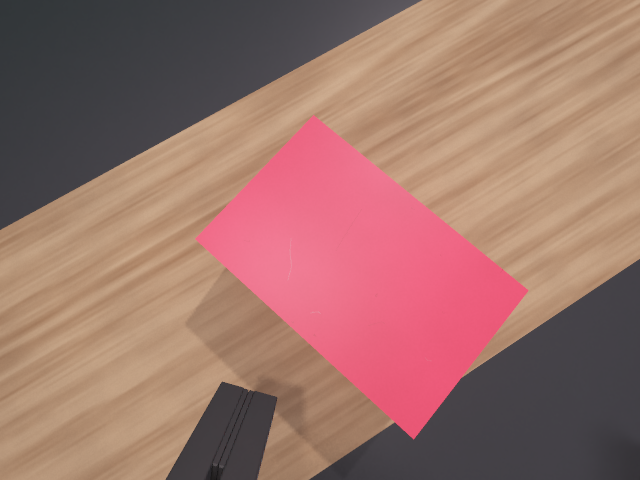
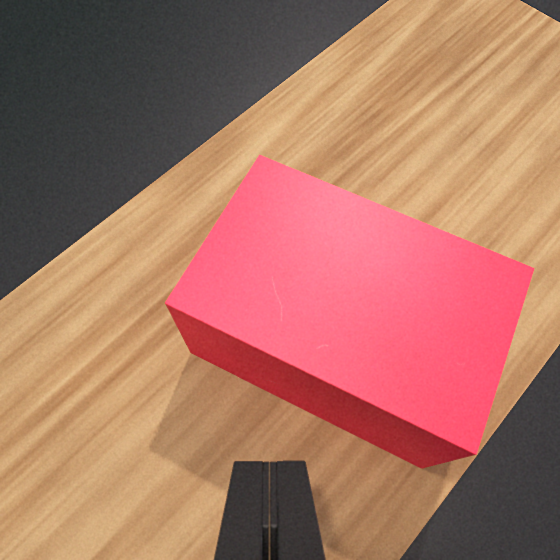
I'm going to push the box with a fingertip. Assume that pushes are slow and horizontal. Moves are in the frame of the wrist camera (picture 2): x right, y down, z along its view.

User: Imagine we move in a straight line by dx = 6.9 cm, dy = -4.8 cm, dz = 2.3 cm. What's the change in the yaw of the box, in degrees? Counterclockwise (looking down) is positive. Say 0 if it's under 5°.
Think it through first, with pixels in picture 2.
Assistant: The push goes from (269, 480) to (457, 327).
In picture 2, it goes mostly right.
The center of mass is at (342, 315). Projected to the push's height, it's at (348, 298).
The push's line passes below the center of mass.
Pushing right, below the center of mass, turns it counterclockwise.
Answer: 39
